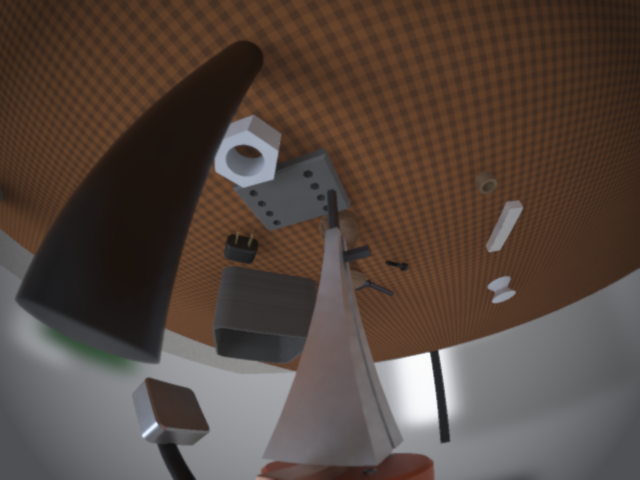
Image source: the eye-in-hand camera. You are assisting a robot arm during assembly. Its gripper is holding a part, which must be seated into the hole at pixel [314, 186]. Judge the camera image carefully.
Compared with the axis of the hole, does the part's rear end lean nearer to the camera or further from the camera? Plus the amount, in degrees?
2° nearer

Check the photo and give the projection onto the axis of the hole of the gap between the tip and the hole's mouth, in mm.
10

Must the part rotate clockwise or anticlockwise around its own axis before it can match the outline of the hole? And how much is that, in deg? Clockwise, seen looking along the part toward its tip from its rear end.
Can't tell exactly from this view: probably between 6° clockwise and 26° anticlockwise. A closer look or another angle would help.

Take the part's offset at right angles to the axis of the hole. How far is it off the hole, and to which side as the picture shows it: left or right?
11 mm to the right

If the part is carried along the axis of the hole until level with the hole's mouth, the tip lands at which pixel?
(330, 182)

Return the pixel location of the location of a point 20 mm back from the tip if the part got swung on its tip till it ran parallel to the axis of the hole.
(333, 214)

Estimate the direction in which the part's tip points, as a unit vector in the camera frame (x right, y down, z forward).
[-0.02, -0.78, 0.62]

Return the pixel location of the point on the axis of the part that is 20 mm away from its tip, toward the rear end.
(332, 213)
